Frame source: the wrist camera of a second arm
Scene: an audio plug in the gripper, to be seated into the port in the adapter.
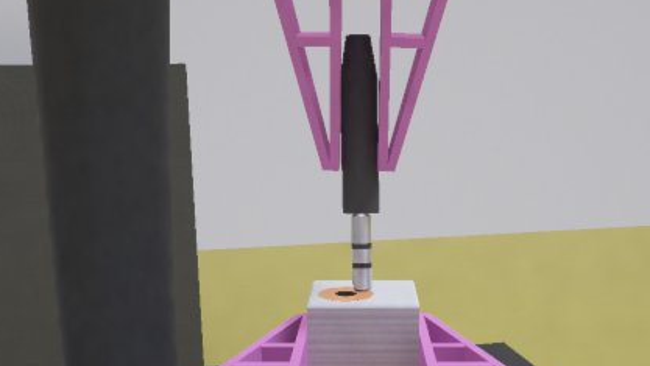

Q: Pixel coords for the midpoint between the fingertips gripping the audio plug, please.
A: (358, 165)
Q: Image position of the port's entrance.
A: (345, 293)
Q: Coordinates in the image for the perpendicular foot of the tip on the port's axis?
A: (345, 292)
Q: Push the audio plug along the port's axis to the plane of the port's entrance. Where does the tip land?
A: (362, 292)
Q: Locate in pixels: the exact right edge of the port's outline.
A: (356, 293)
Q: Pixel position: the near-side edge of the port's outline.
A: (345, 296)
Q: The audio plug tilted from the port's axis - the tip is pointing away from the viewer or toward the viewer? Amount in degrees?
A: 6 degrees toward
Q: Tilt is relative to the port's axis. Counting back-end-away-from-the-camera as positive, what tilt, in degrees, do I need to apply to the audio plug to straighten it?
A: -6 degrees
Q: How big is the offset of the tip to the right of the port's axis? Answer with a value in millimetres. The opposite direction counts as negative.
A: 3.0
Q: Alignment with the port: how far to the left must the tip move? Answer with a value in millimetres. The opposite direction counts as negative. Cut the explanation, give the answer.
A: 3.0
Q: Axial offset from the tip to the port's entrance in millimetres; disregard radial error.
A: 0.3 mm
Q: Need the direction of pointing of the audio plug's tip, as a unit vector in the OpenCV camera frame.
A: [0.02, 0.99, 0.15]
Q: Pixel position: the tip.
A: (362, 291)
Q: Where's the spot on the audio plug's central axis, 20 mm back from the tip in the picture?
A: (360, 178)
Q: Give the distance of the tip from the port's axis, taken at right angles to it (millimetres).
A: 3.1
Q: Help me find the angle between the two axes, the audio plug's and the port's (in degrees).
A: 7
